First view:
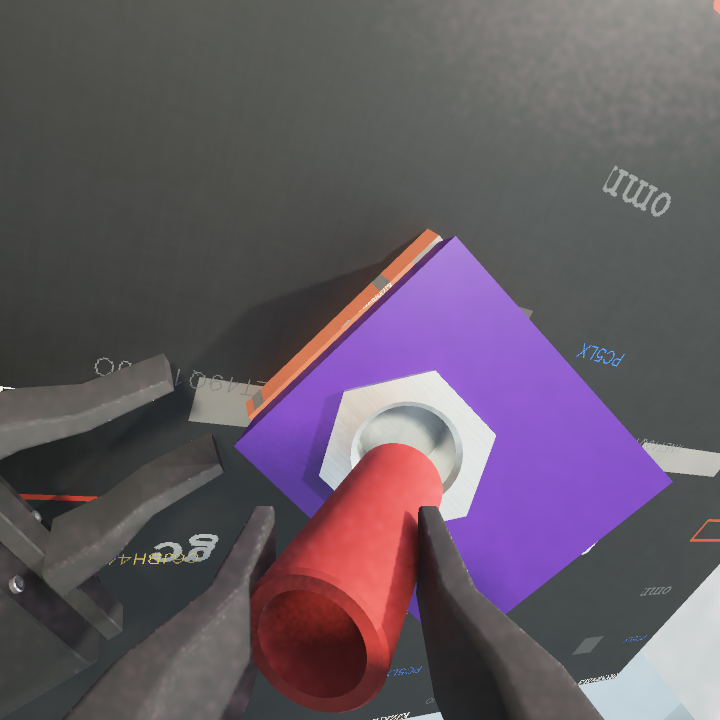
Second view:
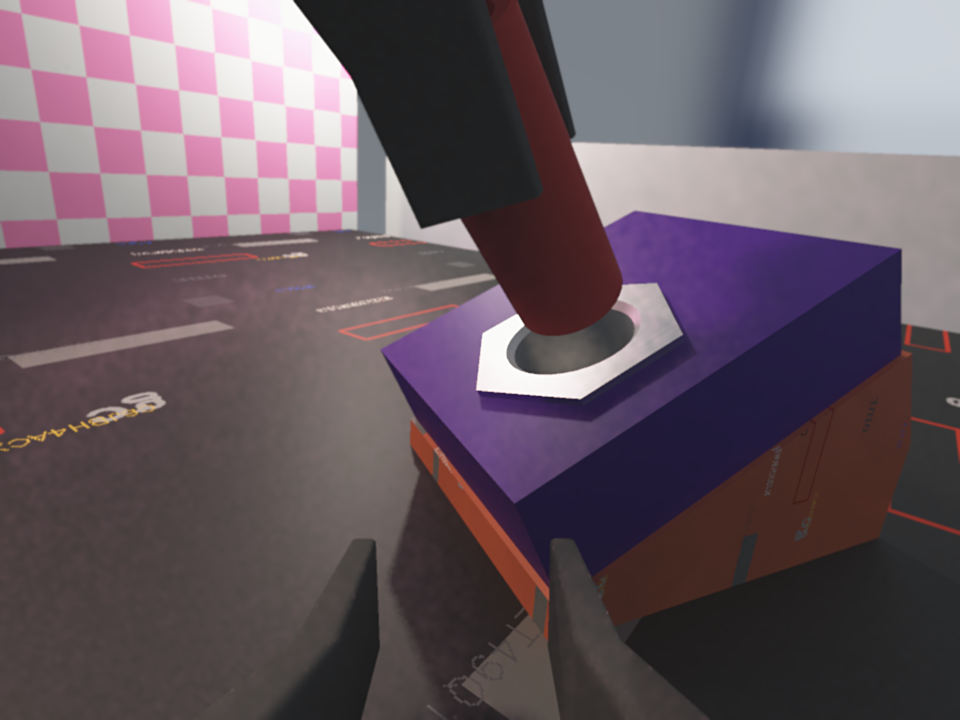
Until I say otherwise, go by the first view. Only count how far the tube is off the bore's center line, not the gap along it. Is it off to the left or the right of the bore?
left
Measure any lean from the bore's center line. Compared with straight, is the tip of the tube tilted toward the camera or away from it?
The tip is tilted 5° away from the camera.
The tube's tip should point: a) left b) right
a
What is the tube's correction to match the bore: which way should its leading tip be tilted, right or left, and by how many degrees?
Left, 17 degrees
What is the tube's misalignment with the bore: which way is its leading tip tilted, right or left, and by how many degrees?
Right, 17 degrees
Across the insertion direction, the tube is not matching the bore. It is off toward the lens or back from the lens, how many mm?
Back from the lens, 3 mm.
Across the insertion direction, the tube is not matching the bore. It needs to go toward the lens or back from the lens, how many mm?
Toward the lens, 3 mm.
